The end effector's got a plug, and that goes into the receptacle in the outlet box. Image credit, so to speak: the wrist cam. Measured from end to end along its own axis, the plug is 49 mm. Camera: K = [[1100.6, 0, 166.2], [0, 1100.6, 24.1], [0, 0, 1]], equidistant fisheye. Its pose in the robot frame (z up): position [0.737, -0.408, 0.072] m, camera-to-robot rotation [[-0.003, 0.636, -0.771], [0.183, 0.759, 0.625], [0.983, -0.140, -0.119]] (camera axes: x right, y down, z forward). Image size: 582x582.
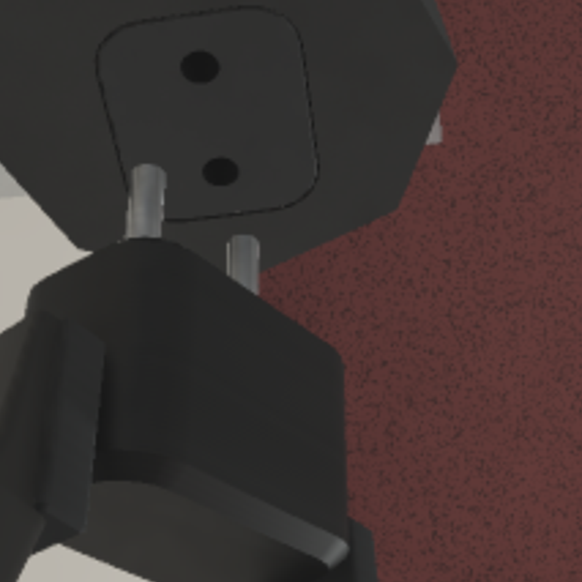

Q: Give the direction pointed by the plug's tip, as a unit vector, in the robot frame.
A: [-1.00, -0.03, 0.07]

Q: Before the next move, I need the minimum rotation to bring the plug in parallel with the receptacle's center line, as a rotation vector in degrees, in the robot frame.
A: [-1, -4, -11]

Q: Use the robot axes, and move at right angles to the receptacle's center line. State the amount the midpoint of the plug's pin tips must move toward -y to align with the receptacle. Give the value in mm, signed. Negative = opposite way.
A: 1.7

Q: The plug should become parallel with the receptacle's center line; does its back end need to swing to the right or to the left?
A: Right

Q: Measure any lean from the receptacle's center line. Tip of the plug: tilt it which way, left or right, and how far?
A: 2° to the left

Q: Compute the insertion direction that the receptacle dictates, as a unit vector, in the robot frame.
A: [-0.99, 0.16, 0.00]

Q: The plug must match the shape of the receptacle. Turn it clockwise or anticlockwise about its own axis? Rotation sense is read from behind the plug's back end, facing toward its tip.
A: Clockwise

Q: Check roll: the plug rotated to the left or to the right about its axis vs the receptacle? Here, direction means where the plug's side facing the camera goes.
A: Left

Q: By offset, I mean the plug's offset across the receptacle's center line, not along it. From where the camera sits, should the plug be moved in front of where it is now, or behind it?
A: in front

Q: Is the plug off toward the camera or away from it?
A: away

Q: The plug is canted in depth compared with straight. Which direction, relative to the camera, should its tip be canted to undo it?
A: Away from the camera

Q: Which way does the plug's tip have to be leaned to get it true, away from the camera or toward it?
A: Away

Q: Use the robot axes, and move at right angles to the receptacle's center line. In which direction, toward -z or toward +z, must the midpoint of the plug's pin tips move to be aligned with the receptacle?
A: +z
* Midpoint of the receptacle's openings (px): (210, 121)
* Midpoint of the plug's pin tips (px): (197, 207)
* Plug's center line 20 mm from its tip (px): (190, 333)
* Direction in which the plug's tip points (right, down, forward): [0.06, -0.66, 0.75]
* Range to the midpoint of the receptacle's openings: 16.1 cm
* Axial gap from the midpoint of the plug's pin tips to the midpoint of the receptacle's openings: 17.2 mm
